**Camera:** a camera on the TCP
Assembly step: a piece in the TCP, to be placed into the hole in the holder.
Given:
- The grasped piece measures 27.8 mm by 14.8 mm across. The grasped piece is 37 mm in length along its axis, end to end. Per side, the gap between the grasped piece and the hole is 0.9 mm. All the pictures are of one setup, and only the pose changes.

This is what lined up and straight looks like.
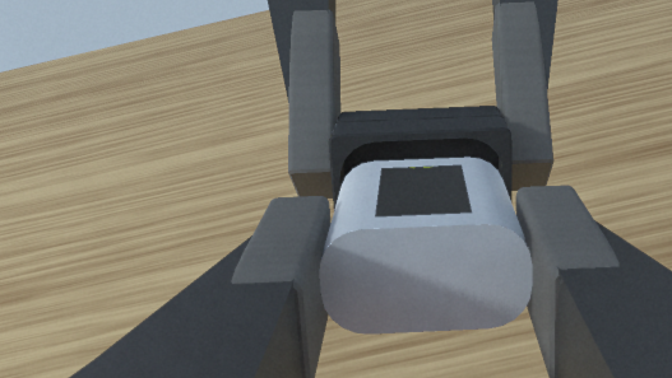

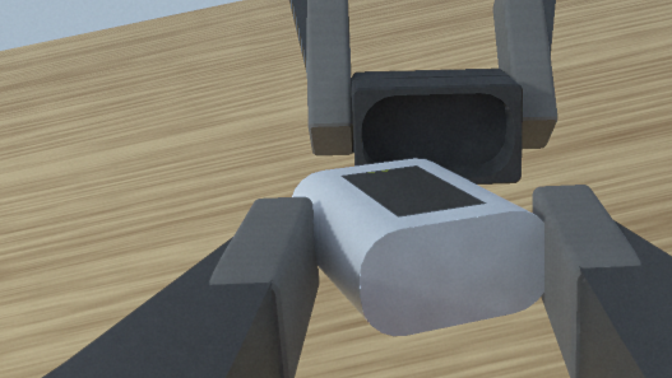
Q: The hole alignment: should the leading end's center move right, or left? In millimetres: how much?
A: Right, 14 mm

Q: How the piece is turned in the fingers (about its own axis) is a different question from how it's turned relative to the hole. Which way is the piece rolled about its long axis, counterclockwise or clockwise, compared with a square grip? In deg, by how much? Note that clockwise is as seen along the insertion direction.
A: 0 deg

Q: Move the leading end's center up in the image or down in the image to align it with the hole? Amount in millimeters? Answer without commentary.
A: Up, 7 mm

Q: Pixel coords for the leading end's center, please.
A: (372, 207)

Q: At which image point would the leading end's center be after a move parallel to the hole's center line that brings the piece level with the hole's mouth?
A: (369, 172)

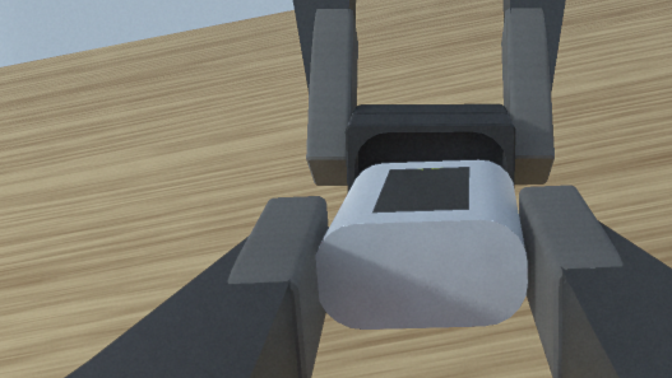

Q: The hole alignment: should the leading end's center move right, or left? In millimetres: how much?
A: 0 mm

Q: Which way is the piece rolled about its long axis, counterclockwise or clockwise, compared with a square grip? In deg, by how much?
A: 0 deg

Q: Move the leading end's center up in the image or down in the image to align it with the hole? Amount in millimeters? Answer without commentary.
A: 0 mm

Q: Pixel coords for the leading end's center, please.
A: (433, 204)

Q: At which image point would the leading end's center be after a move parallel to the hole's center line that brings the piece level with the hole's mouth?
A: (432, 172)

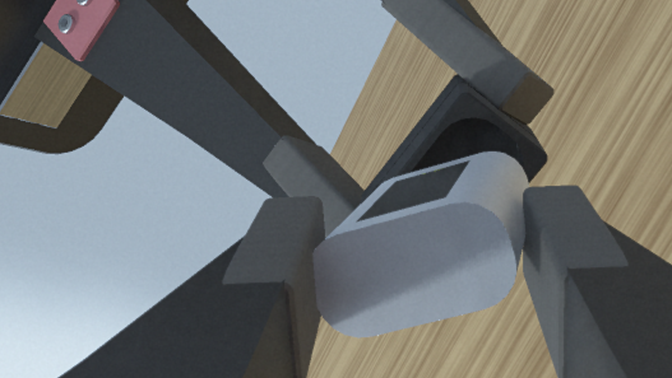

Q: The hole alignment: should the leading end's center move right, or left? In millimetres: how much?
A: 0 mm

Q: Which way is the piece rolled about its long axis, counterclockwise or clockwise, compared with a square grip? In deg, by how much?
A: Counterclockwise, 15 deg

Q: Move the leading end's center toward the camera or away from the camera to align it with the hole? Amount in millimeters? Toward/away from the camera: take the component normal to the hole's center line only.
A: 0 mm

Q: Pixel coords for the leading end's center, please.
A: (450, 206)

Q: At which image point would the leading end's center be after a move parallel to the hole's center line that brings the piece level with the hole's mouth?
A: (448, 193)

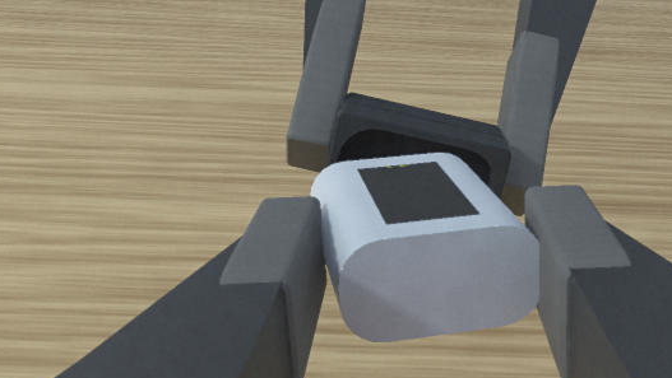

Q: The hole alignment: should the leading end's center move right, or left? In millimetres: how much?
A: Right, 4 mm

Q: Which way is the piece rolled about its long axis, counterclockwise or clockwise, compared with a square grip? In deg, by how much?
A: 0 deg

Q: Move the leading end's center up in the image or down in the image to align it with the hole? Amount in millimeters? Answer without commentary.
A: Down, 1 mm

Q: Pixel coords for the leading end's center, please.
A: (393, 199)

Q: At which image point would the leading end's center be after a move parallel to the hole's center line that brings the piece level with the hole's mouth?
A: (394, 177)

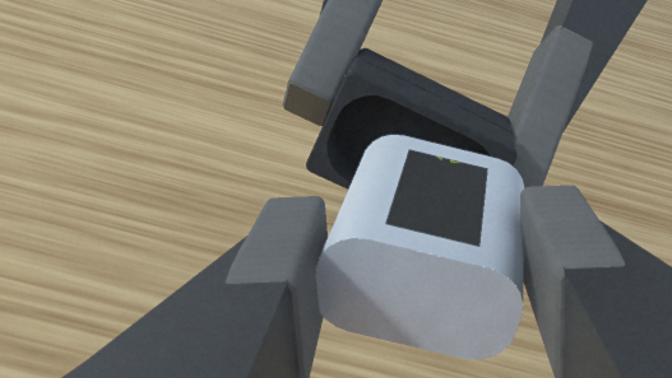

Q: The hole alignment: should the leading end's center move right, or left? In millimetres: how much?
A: Left, 6 mm

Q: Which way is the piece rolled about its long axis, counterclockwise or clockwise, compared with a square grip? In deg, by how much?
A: Clockwise, 14 deg

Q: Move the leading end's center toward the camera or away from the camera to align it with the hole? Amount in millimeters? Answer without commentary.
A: Toward, 2 mm

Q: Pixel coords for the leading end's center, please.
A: (441, 186)

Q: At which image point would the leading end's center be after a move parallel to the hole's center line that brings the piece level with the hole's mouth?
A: (441, 174)

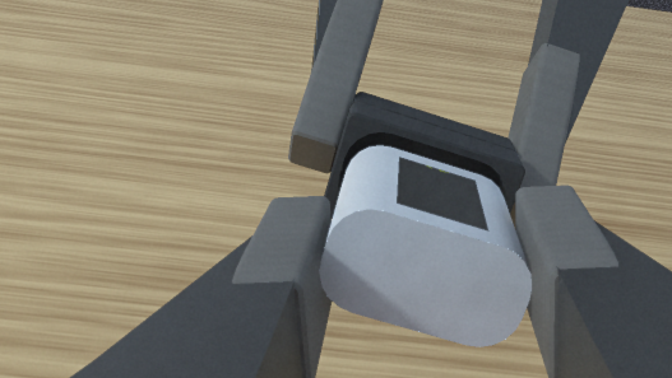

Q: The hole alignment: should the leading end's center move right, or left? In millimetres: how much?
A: 0 mm

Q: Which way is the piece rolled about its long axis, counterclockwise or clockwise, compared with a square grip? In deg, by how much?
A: Clockwise, 20 deg

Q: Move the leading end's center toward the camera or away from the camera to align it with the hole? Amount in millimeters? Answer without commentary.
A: 0 mm

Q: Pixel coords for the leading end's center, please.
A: (423, 201)

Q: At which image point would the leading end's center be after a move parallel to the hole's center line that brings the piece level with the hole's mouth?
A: (422, 190)

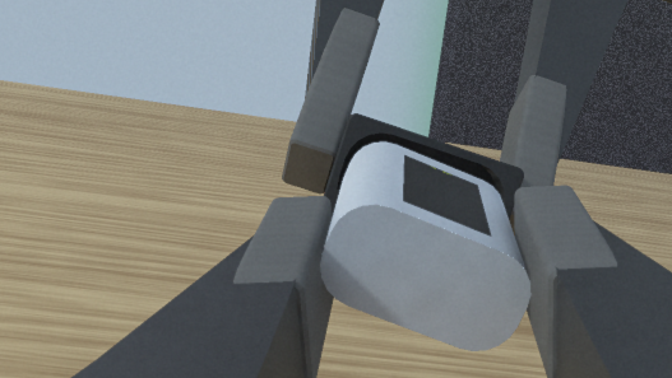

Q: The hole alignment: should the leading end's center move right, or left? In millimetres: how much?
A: 0 mm

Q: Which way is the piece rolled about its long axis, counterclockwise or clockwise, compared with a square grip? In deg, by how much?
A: Clockwise, 25 deg

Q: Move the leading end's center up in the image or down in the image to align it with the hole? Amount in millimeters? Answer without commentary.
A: Up, 1 mm

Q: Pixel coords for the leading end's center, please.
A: (423, 201)

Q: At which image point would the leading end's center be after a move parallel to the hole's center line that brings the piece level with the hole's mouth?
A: (420, 198)
